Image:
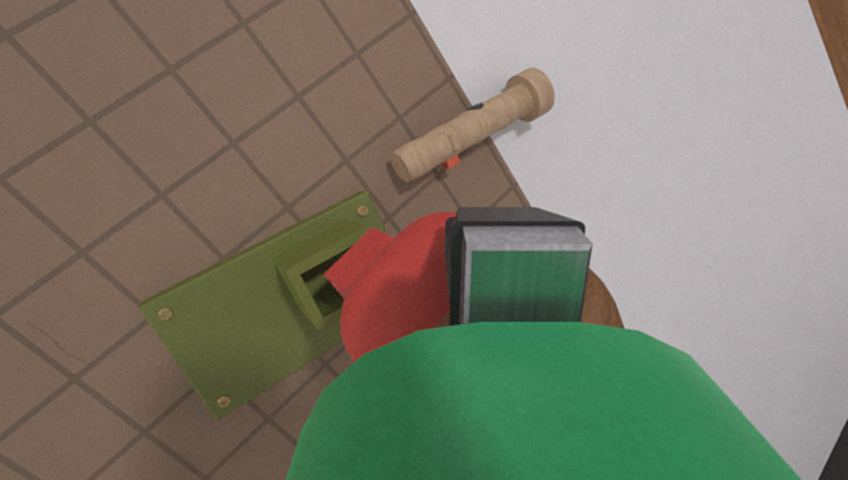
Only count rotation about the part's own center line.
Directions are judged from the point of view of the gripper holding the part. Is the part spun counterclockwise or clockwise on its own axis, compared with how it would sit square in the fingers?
Counterclockwise
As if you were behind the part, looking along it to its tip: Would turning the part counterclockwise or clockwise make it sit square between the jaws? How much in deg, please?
Clockwise, 31°
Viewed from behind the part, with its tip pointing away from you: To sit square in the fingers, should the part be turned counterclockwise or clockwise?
Clockwise
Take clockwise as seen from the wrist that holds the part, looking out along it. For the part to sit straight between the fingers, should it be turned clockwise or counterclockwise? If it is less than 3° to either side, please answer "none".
Clockwise
